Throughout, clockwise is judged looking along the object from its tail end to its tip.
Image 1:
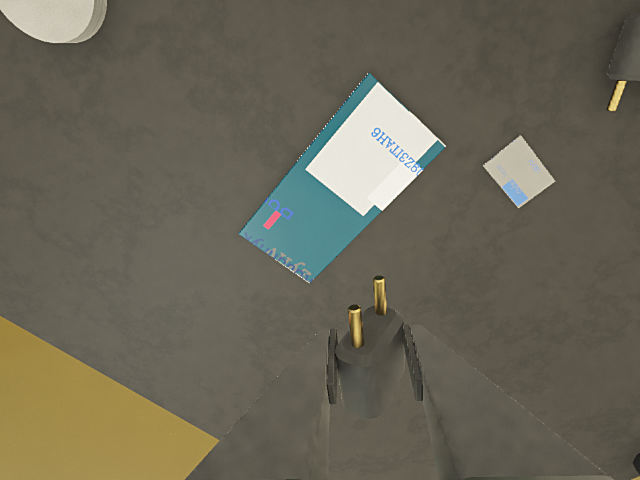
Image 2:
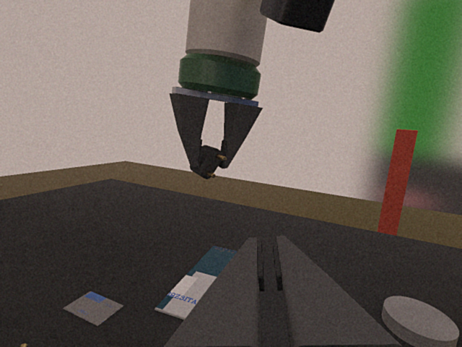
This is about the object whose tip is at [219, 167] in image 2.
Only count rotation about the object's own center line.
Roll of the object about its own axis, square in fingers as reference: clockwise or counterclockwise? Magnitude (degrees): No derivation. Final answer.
counterclockwise, 29 degrees
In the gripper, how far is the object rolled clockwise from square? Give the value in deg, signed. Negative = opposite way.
-29
